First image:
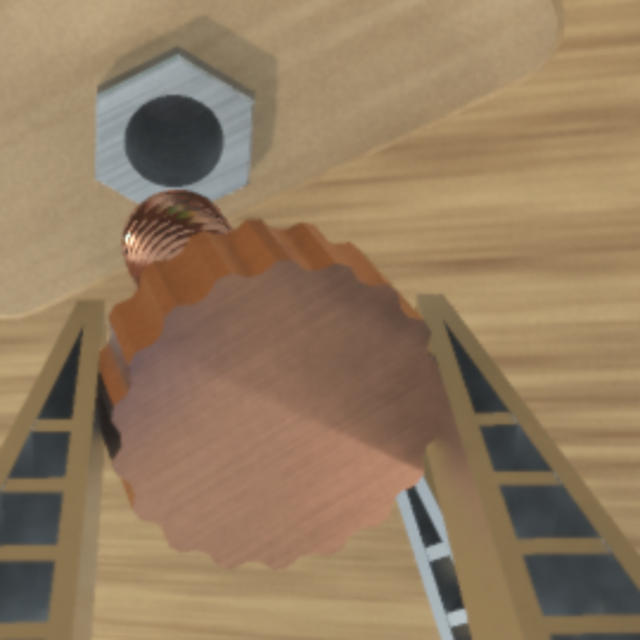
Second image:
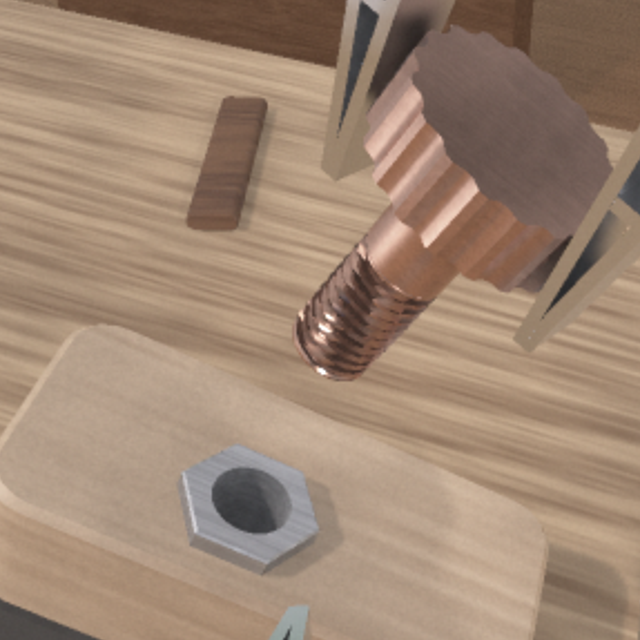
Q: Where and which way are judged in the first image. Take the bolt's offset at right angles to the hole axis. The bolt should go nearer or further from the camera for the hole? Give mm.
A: Further, 2 mm.

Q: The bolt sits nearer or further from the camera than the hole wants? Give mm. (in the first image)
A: Nearer, 2 mm.

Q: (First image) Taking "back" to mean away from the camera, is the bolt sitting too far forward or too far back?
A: too far forward

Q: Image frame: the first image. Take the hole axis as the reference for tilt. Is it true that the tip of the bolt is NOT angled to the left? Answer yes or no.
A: no

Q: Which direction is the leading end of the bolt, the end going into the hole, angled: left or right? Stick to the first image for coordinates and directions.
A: left

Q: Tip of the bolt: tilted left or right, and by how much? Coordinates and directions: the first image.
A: Left by 13°

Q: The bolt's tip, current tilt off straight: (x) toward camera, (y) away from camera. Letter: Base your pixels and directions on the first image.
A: y
